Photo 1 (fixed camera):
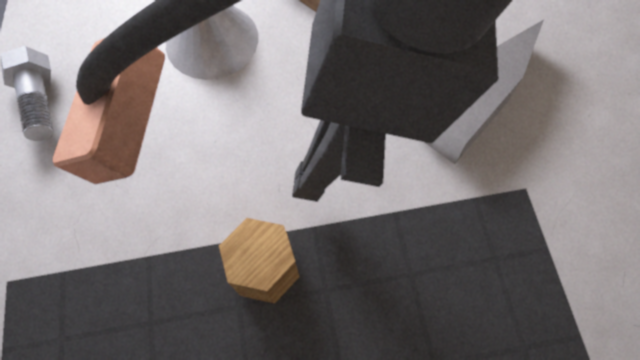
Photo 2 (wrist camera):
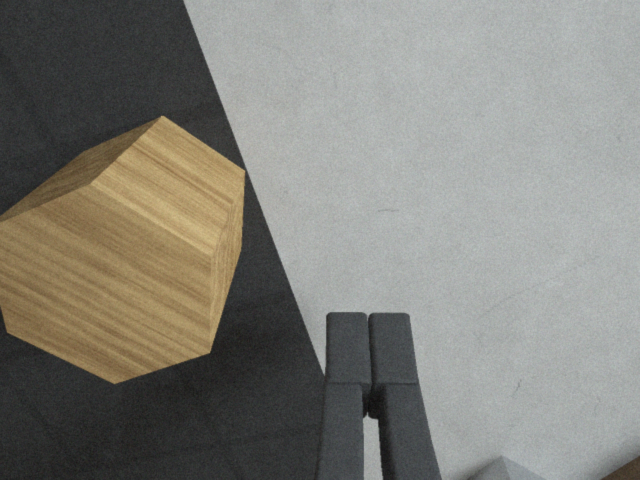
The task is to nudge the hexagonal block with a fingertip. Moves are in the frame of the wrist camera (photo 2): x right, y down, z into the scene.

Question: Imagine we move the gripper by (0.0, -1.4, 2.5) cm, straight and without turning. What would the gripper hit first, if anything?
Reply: The table

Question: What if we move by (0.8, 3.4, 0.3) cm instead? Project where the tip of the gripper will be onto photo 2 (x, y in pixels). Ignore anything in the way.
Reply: (394, 467)

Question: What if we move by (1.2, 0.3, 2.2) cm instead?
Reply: (400, 328)

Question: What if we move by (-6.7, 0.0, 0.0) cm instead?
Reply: (91, 333)
